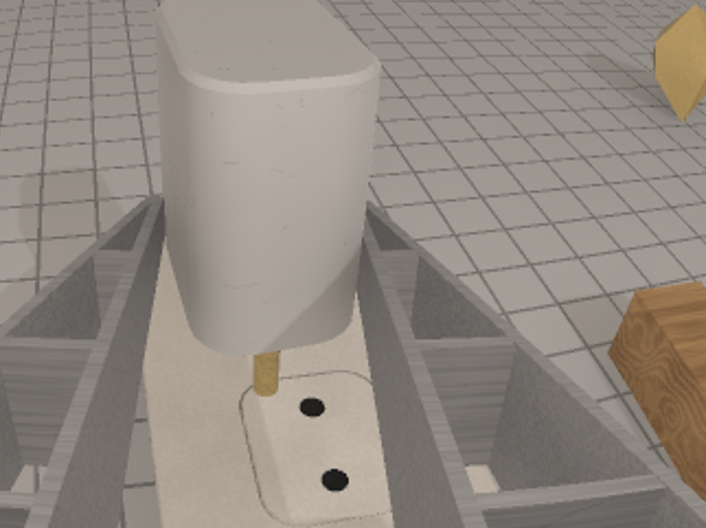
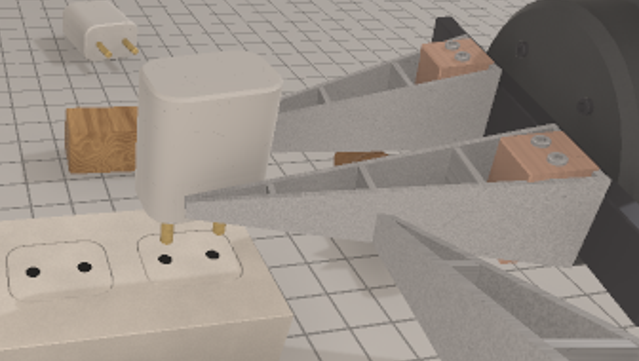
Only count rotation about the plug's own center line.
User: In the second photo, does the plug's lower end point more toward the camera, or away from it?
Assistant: away

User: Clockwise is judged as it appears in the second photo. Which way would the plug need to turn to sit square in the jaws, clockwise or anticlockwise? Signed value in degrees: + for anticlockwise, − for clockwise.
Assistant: -15

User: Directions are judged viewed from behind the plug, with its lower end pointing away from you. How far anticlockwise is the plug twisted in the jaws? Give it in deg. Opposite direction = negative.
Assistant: 15
